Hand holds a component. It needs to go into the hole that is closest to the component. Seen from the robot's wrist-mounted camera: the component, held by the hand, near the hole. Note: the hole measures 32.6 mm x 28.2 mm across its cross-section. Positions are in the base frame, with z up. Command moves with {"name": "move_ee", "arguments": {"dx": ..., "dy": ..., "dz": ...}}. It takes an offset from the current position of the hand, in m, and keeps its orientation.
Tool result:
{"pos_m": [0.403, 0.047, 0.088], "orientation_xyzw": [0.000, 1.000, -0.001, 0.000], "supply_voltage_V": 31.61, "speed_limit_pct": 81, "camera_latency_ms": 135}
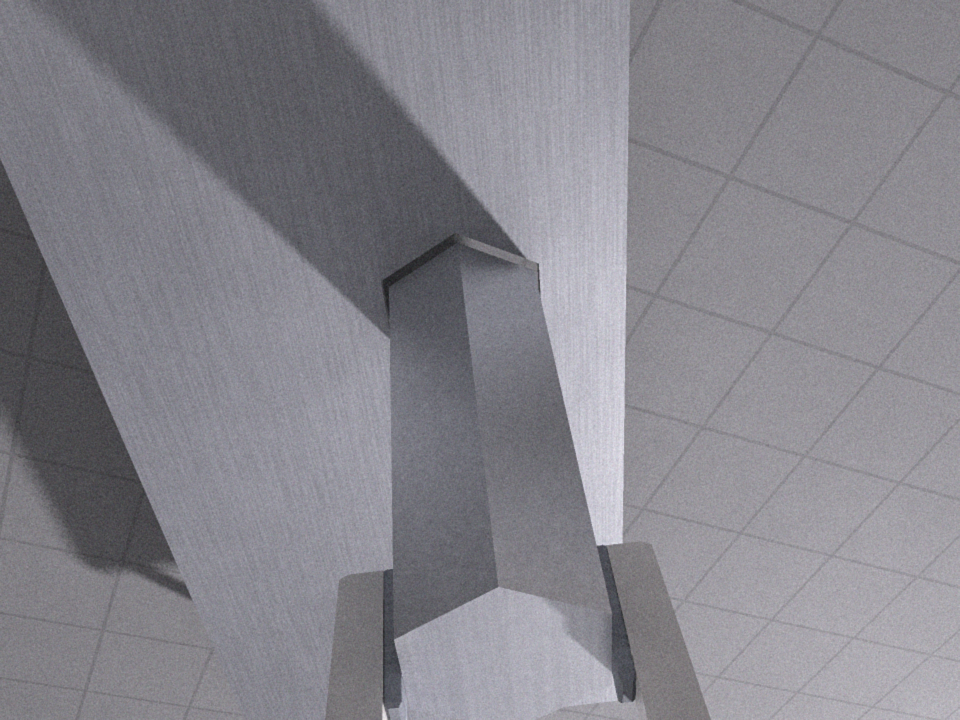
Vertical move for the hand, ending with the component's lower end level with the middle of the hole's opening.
{"name": "move_ee", "arguments": {"dx": 0.000, "dy": 0.000, "dz": -0.001}}
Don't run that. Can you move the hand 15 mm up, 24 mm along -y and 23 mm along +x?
{"name": "move_ee", "arguments": {"dx": 0.023, "dy": -0.024, "dz": 0.015}}
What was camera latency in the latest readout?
135 ms
